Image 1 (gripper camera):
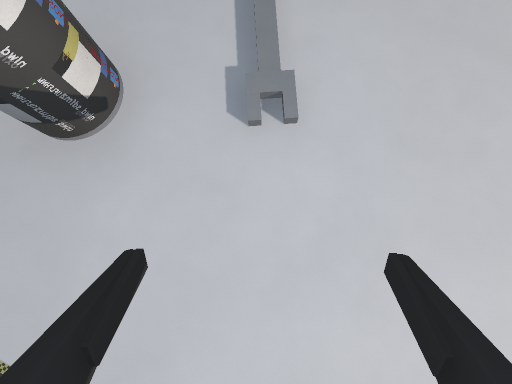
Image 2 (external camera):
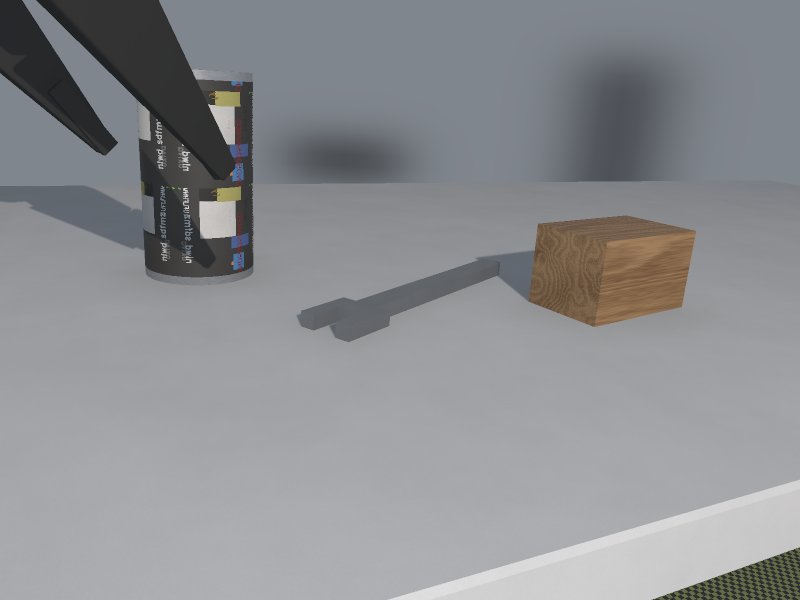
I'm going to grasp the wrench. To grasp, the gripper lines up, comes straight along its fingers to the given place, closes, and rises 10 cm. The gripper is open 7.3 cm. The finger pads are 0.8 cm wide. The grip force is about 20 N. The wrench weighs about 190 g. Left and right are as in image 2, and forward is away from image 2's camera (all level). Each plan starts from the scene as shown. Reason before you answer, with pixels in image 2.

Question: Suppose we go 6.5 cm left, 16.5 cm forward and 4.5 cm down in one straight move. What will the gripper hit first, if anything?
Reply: Path of the gripper's tip: (162, 160) to (146, 198)
Height above the table: 8.9 cm to 4.4 cm
After 17.0 cm, a finger hits the can at (185, 200).
Answer: The can

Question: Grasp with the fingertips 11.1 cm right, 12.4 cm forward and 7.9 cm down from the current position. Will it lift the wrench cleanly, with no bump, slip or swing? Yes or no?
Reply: Open fingertips: (382, 271) and (481, 300)
Their height above the table: 1.0 cm
Way in: clear.
The fingers overlap it by 0.1 cm from their tips.
They meet a corner or a slope.
That's too steep for friction to hold.
Answer: No
